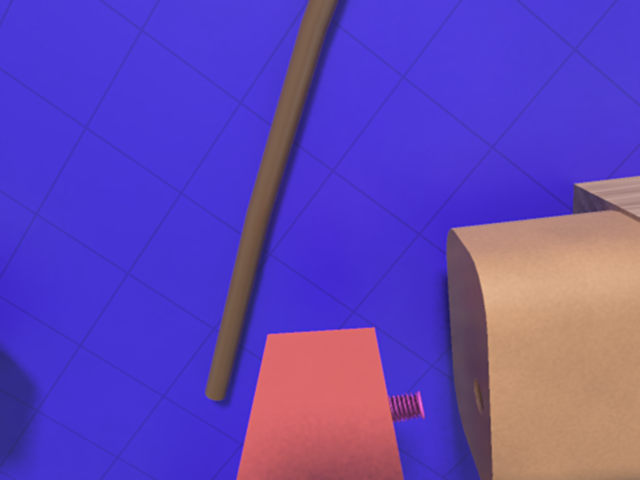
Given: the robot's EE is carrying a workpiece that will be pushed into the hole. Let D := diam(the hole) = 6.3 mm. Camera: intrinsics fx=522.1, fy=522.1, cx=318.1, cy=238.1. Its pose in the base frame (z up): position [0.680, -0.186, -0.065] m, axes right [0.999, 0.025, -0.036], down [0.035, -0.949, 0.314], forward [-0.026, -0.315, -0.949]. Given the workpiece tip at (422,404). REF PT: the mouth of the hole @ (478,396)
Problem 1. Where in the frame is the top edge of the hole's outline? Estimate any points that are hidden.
(475,381)
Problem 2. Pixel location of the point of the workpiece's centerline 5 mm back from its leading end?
(399,408)
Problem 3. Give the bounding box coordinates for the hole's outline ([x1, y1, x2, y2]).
[474, 381, 482, 411]
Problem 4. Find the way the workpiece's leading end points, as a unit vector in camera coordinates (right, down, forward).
[0.97, -0.21, -0.16]
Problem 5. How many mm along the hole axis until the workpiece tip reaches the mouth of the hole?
12.3 mm
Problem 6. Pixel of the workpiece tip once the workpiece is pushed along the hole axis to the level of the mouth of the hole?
(480,399)
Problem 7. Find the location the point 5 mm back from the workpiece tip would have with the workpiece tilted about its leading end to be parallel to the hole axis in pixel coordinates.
(398,406)
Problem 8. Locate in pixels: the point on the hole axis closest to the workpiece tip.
(421,401)
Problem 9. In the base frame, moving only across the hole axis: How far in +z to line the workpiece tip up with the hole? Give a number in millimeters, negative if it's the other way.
-1.7
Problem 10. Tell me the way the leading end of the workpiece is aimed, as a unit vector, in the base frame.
[0.96, 0.27, 0.05]
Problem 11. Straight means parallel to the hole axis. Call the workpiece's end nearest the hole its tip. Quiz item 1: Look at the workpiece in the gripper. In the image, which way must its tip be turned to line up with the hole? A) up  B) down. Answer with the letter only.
B
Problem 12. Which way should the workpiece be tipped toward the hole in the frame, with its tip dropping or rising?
dropping
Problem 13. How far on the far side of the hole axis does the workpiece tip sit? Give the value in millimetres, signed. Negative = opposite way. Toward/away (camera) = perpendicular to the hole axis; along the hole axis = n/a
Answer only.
-1.6
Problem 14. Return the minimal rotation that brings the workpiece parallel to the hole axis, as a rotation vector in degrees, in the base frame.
[0, 3, -7]
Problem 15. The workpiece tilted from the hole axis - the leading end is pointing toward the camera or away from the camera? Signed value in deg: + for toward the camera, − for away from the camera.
6
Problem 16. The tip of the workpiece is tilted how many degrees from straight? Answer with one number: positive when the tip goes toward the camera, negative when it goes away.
+6°
